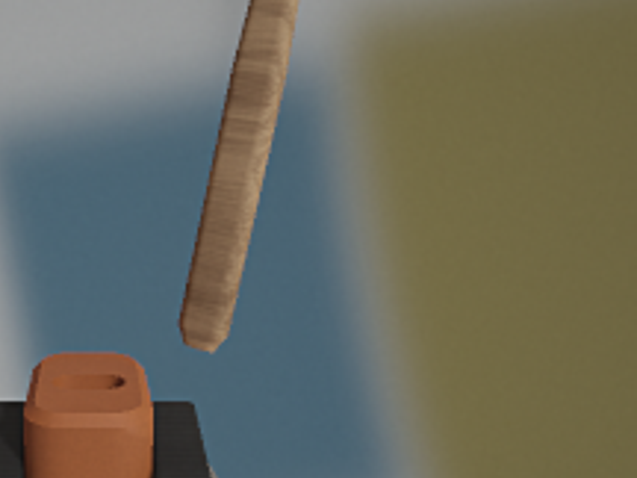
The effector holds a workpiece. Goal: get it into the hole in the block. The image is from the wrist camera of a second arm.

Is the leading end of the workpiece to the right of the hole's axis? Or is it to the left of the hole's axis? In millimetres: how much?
right, 21 mm
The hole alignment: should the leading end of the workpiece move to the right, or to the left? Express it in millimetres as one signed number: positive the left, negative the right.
21
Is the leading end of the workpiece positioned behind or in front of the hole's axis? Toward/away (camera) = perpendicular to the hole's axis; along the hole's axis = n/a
behind
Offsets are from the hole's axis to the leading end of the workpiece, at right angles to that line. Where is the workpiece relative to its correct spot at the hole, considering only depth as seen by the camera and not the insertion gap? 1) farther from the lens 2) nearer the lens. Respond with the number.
1
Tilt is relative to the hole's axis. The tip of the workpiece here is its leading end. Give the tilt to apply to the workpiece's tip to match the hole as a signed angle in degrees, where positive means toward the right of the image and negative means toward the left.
+10°
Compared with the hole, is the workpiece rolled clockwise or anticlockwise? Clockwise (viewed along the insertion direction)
clockwise
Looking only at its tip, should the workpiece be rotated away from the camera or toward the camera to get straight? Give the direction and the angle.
Away from the camera, 6°
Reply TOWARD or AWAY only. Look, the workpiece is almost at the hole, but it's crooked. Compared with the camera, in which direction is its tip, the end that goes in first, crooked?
TOWARD
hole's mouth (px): [88, 381]
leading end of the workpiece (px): [198, 347]
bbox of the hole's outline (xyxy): [52, 374, 125, 389]
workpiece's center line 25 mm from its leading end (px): [225, 227]
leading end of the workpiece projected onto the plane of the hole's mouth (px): [198, 355]
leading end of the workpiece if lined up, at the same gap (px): [88, 373]
